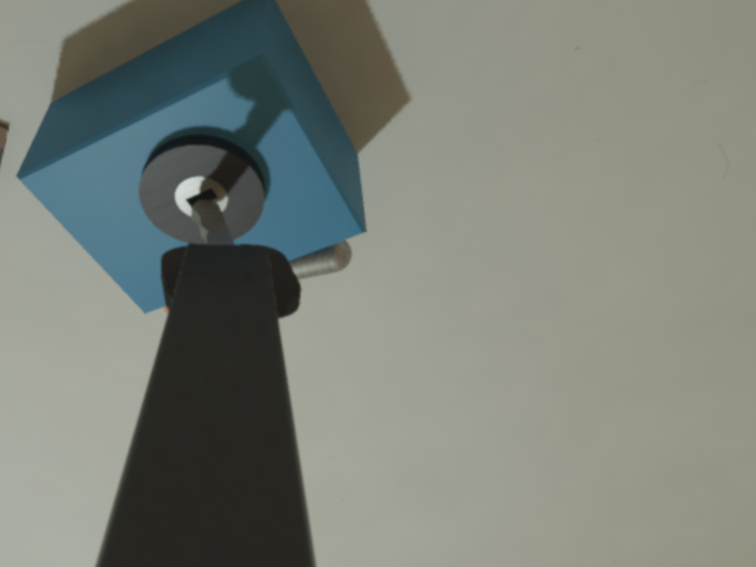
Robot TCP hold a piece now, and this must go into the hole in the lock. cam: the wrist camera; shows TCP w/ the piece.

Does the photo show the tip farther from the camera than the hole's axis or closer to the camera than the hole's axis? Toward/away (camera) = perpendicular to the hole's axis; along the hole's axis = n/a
Farther
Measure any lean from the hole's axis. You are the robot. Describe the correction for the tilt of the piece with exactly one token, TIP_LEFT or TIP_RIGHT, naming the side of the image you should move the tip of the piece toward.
TIP_RIGHT
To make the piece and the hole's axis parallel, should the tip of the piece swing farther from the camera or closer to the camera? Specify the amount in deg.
Closer, 19 deg
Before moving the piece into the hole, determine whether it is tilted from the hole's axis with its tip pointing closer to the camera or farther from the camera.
Farther
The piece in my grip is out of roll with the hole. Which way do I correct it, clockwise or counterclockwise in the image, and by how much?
Counterclockwise, by 34°.
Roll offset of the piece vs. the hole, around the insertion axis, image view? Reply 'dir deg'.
cw 34
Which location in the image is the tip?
(202, 204)
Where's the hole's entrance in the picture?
(201, 198)
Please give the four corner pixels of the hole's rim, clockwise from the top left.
(184, 199), (211, 187), (218, 197), (191, 208)
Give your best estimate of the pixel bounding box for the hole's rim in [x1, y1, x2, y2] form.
[184, 187, 218, 208]
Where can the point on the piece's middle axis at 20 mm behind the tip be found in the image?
(213, 236)
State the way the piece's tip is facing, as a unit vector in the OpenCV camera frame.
[-0.18, -0.44, 0.88]
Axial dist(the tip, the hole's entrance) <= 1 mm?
Yes
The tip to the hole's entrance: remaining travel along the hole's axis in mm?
0.8 mm
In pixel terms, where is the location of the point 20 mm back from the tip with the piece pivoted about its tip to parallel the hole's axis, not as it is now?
(194, 258)
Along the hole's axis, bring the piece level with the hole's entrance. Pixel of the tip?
(202, 203)
